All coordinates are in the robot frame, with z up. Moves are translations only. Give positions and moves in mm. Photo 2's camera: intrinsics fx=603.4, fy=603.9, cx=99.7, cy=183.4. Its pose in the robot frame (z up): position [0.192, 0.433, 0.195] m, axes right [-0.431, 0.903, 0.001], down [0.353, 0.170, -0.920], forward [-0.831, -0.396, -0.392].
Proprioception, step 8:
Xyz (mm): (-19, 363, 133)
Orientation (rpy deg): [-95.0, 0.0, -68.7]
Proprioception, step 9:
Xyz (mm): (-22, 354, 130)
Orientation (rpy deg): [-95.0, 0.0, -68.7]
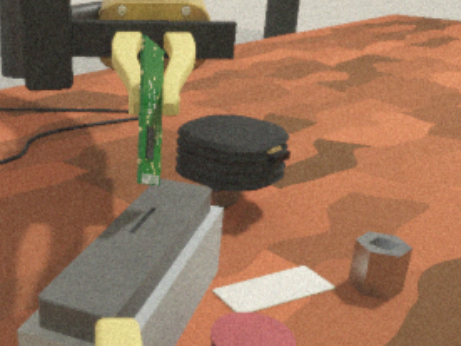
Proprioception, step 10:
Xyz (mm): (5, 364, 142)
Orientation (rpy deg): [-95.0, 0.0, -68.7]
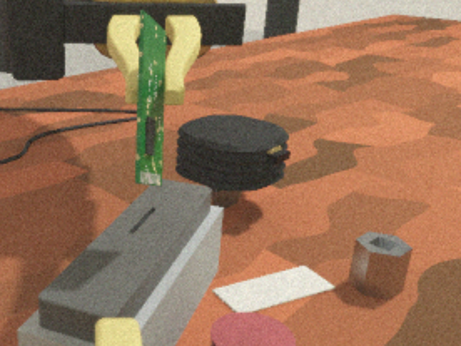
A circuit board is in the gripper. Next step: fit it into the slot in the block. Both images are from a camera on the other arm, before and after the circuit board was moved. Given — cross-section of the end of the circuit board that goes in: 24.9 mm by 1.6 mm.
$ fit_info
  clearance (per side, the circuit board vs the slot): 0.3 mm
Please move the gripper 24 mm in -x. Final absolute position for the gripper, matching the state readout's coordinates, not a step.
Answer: (-19, 364, 142)
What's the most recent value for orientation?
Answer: [-95.0, 0.0, -68.7]
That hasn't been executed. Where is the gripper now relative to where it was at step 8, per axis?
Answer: (24, 1, 9)
